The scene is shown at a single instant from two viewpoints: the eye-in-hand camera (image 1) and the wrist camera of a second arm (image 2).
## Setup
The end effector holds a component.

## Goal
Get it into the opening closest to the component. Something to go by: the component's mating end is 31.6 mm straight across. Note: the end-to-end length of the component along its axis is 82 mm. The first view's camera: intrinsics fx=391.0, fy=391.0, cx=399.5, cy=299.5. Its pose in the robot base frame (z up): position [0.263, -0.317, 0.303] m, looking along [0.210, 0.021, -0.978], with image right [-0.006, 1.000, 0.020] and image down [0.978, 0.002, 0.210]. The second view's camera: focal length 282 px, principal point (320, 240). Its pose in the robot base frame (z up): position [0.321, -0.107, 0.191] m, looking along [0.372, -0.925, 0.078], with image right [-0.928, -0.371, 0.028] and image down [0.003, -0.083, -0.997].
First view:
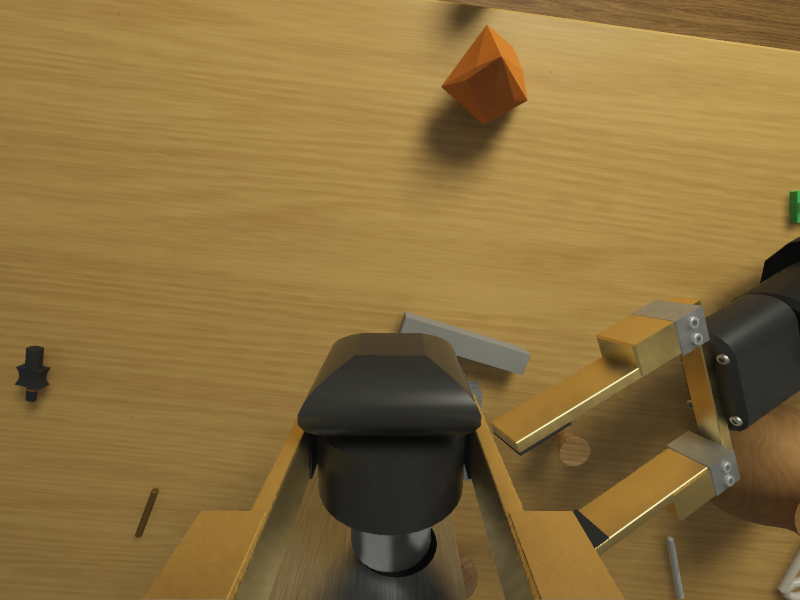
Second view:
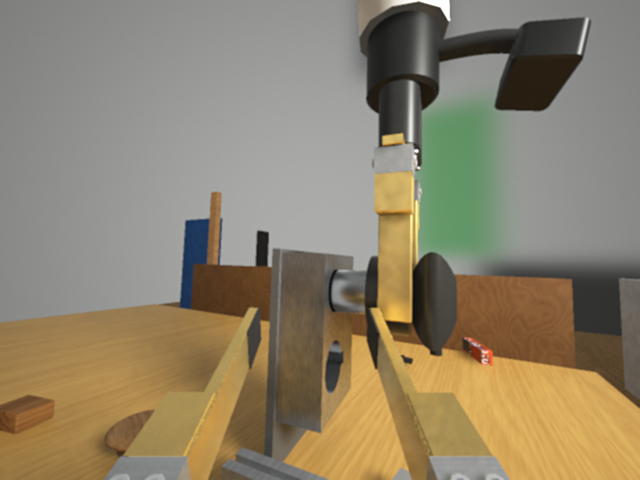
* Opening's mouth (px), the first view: (396, 540)
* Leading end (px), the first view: (390, 539)
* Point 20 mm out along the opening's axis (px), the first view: (396, 497)
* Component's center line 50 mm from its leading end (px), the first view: (391, 425)
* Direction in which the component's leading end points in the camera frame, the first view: [-0.01, 0.98, 0.21]
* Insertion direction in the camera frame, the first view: [-0.01, 0.98, 0.21]
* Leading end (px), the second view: (337, 290)
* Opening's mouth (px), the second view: (335, 290)
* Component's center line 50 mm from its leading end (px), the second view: (405, 294)
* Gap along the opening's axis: 0.9 mm
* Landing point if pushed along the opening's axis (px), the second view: (336, 290)
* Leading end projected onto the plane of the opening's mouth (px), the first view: (390, 540)
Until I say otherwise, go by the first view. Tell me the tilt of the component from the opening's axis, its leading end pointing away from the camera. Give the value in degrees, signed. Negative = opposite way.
0.0
